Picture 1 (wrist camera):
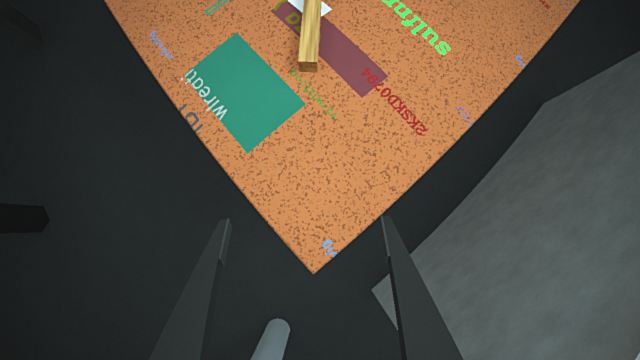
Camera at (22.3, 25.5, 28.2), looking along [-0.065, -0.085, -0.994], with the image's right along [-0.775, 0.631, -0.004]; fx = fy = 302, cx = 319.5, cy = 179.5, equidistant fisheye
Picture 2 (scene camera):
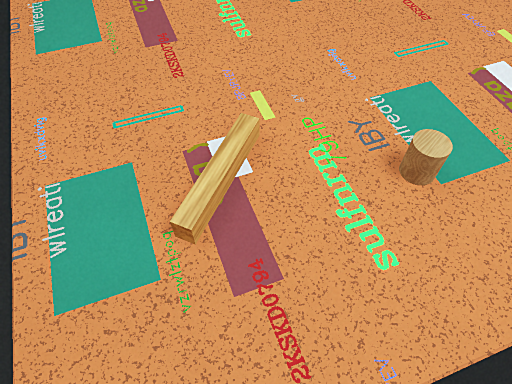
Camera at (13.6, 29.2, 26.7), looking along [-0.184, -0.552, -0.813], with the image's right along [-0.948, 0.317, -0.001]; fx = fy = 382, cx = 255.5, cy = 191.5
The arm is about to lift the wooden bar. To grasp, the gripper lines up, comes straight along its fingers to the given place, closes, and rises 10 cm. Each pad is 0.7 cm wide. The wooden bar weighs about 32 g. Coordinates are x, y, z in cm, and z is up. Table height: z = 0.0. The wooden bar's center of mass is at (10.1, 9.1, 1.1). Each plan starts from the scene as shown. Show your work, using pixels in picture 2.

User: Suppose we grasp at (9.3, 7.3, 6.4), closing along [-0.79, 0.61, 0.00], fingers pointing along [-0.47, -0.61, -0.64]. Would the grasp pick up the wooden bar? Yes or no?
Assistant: Open fingertips: (176, 100) and (263, 122)
Their height above the table: 6.4 cm
Way in: clear.
Between the pads: nothing. They close 5.0 cm to the side of it.
Answer: No

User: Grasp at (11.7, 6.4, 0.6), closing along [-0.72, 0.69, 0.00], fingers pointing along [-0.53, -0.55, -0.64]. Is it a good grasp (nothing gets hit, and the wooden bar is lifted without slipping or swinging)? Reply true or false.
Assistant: Open fingertips: (162, 146) and (231, 172)
Their height above the table: 0.6 cm
Way in: a finger hits the wooden bar at (217, 181).
Answer: false

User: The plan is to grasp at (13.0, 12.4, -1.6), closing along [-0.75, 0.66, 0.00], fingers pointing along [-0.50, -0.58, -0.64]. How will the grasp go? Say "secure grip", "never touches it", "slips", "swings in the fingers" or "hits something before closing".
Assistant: Open fingertips: (163, 217) and (238, 245)
Their height above the table: -1.6 cm
Way in: a finger hits the table at (226, 261).
Answer: hits something before closing
